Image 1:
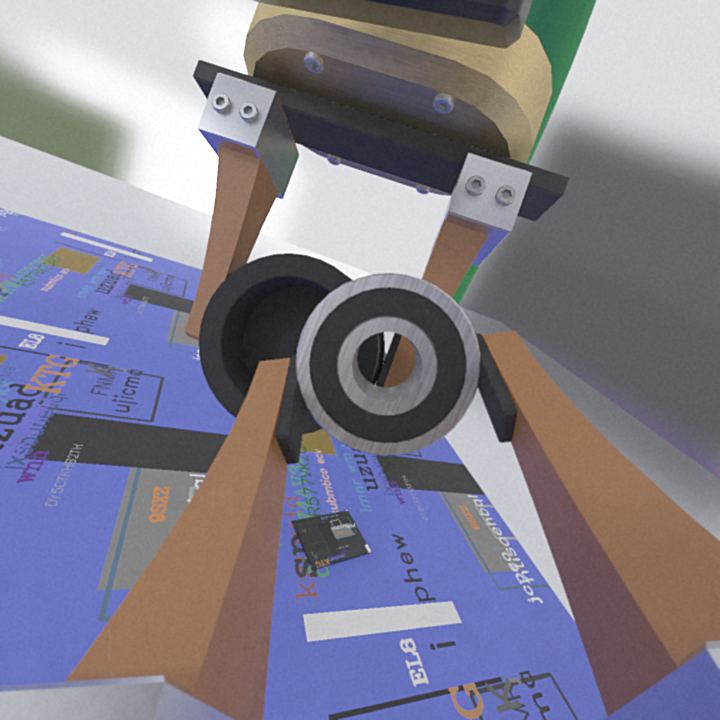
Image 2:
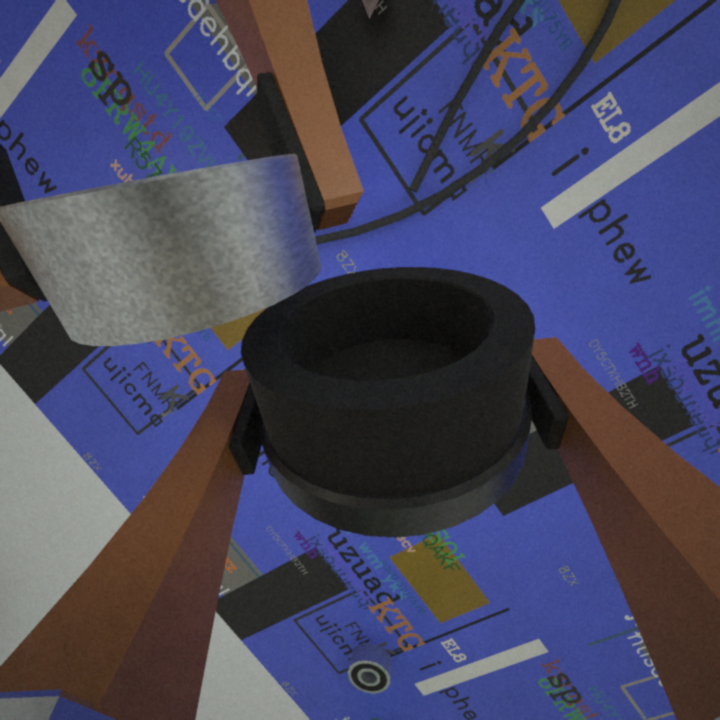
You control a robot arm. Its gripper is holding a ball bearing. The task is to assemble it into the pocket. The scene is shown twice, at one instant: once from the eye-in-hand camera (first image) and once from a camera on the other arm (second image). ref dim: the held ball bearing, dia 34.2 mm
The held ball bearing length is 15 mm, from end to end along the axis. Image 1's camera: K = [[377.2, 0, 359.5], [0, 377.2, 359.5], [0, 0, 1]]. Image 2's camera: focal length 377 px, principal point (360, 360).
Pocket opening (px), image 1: (286, 345)
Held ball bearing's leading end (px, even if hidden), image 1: (386, 358)
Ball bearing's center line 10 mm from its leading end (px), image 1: (386, 364)
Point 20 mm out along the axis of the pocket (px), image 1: (259, 343)
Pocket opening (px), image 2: (381, 316)
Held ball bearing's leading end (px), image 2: (204, 289)
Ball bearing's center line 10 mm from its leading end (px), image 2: (176, 216)
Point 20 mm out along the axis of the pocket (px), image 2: (369, 186)
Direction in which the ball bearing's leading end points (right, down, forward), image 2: [0.16, 0.86, 0.48]
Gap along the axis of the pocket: 10.1 mm
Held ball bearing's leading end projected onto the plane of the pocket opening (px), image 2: (226, 349)
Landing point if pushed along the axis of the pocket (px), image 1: (386, 357)
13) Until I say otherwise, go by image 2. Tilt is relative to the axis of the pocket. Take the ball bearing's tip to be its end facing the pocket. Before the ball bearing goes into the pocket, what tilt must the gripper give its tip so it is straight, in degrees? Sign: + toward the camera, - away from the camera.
-4°
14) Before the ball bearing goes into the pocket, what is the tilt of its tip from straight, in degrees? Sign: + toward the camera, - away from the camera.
+4°
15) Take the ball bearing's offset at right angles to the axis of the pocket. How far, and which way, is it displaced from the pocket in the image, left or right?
25.6 mm left
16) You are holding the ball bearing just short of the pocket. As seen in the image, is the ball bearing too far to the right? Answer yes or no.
No
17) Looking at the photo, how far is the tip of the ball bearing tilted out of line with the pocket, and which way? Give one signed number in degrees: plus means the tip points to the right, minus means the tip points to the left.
2°
